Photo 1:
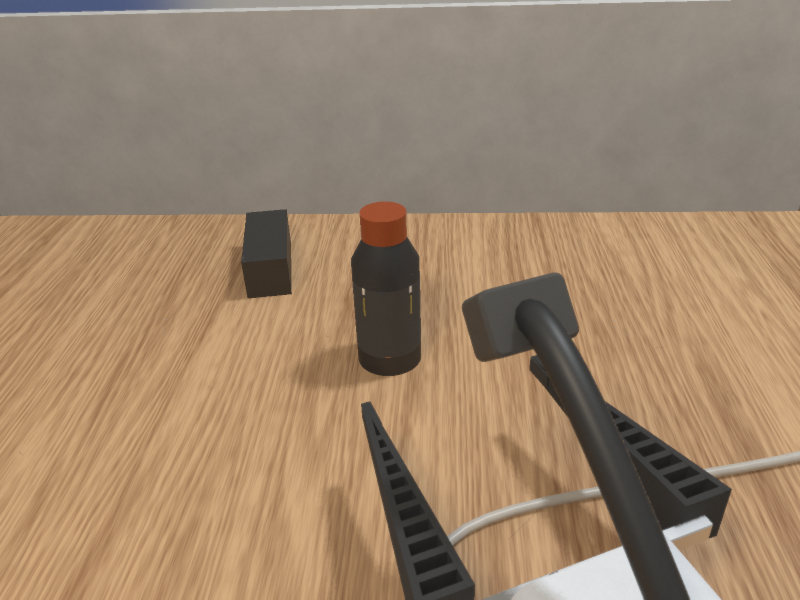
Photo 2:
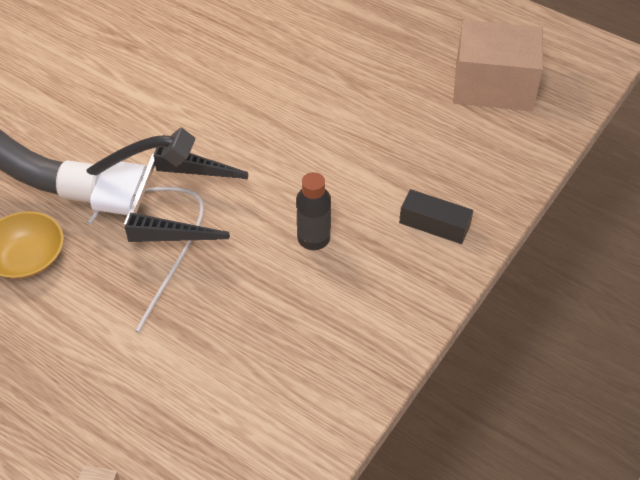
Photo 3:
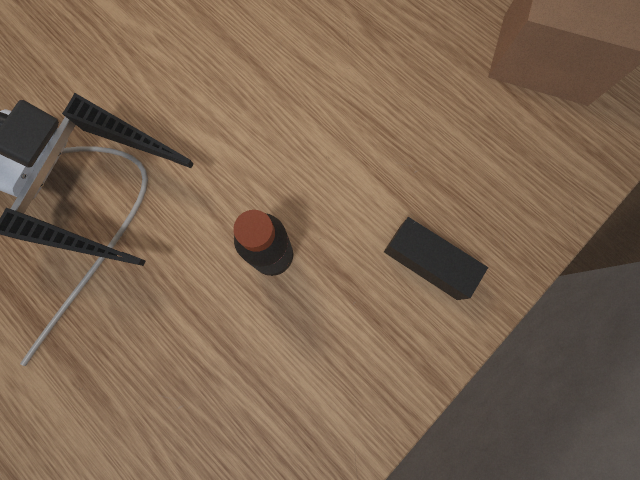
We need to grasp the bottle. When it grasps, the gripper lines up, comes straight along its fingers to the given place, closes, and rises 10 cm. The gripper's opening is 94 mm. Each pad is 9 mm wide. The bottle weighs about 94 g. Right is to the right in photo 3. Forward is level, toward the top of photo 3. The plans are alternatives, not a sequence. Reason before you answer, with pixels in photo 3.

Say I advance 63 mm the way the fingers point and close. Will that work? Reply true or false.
Open fingertips: (209, 285) and (251, 189)
Their height above the table: 47 mm
Way in: clear.
Between the pads: nothing. They close 10 mm short of it.
Answer: false

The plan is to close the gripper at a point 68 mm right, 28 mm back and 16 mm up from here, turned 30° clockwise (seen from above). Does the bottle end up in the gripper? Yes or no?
Open fingertips: (191, 273) and (281, 204)
Their height above the table: 63 mm
Way in: clear.
The fingers overlap it by 6 mm from their tips.
They meet a corner or a slope.
That's too steep for friction to hold.
Answer: No
